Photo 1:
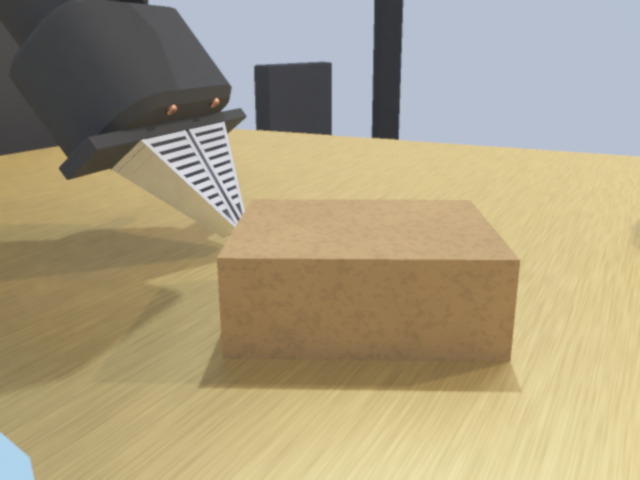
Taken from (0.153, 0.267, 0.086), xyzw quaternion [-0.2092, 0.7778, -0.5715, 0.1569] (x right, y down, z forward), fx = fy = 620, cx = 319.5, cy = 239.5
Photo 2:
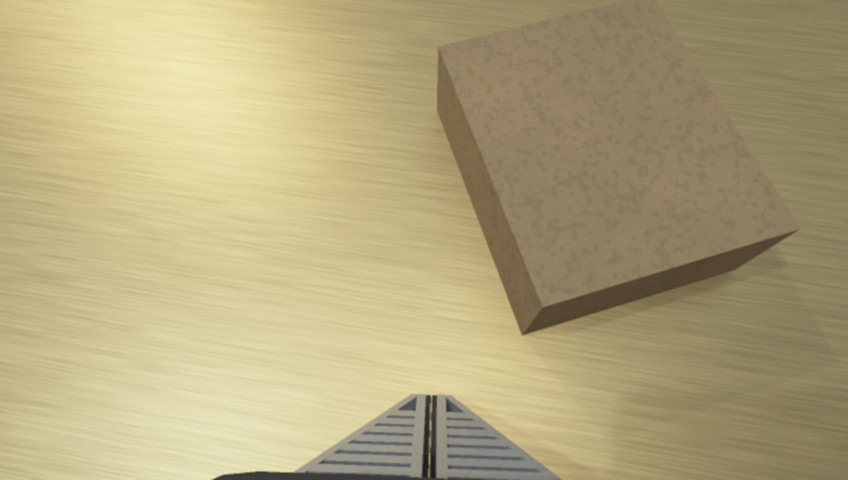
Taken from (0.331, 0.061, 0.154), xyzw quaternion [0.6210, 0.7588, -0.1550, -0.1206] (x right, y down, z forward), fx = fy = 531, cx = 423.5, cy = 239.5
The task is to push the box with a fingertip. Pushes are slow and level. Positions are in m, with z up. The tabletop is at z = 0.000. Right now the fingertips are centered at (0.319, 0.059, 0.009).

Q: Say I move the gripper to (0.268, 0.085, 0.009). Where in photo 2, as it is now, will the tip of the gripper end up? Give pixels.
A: (552, 248)

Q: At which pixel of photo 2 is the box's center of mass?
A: (588, 159)

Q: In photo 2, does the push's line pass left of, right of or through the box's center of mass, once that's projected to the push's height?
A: Right of it

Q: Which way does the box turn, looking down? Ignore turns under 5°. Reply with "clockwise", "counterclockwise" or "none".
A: counterclockwise

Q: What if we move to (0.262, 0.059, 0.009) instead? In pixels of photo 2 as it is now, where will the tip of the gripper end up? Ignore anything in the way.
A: (467, 215)

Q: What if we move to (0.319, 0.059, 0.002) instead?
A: (430, 410)

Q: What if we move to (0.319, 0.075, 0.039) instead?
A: (511, 412)
